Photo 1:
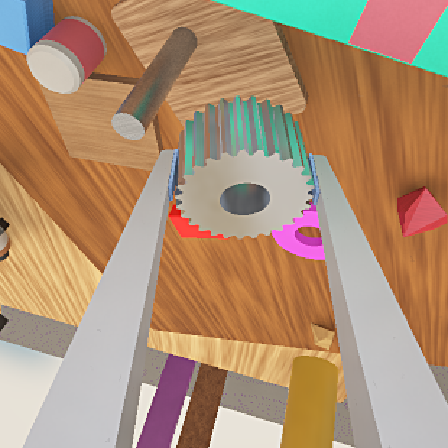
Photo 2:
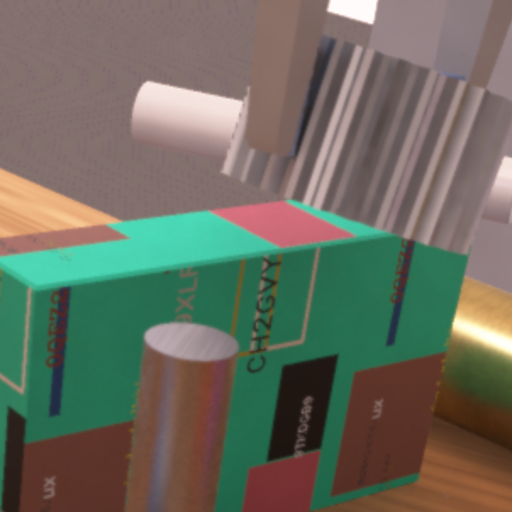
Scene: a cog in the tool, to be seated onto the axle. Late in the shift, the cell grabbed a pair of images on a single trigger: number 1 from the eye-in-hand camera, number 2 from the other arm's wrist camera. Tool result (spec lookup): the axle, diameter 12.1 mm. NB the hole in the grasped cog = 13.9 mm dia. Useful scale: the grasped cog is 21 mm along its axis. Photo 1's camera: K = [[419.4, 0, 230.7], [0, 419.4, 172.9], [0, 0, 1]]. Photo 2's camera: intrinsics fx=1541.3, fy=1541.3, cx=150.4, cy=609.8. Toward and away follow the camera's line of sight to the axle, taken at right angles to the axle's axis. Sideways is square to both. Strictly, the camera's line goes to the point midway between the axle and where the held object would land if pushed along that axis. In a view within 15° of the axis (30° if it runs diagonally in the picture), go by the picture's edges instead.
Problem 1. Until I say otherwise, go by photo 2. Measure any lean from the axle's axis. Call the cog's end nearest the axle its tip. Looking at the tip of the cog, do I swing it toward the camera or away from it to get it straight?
Away

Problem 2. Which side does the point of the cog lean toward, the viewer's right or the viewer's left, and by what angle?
The viewer's left, 10°

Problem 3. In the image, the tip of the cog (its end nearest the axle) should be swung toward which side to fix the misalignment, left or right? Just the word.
right

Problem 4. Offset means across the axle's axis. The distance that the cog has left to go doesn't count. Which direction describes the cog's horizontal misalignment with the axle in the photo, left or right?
Right

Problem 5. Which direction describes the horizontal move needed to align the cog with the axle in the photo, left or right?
Left

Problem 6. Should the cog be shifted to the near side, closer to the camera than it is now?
Yes

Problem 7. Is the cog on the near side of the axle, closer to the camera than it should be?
No

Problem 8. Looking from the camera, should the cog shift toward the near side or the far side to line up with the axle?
Near side
